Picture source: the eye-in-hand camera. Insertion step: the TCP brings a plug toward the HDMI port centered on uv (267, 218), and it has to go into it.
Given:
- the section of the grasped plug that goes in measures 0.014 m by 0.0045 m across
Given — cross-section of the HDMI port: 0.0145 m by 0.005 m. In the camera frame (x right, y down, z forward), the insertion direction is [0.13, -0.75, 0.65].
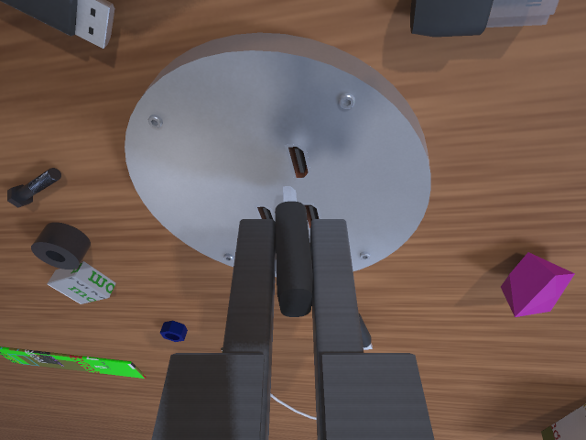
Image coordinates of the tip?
[289, 200]

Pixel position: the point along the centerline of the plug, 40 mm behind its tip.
[295, 293]

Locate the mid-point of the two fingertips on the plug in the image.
[293, 232]

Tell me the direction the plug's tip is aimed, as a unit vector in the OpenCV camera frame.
[-0.05, -0.69, 0.72]

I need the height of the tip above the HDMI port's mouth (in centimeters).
1.10 cm

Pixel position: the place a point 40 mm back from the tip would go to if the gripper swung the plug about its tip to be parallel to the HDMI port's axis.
[270, 299]

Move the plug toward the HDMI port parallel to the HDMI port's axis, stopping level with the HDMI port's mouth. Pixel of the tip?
[293, 180]

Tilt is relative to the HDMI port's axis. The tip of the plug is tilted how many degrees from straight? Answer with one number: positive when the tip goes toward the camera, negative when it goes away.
-7°

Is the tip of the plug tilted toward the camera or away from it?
away

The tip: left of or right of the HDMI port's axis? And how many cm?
right, 0.70 cm

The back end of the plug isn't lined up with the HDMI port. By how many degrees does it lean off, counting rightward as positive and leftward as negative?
+9°

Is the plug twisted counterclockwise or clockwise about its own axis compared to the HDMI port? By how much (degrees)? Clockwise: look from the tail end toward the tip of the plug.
clockwise, 11°

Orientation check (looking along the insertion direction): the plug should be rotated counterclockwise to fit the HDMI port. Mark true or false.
True

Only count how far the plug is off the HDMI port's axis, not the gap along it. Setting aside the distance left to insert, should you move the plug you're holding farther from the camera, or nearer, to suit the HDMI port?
Farther

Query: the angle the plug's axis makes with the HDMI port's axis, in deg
12°
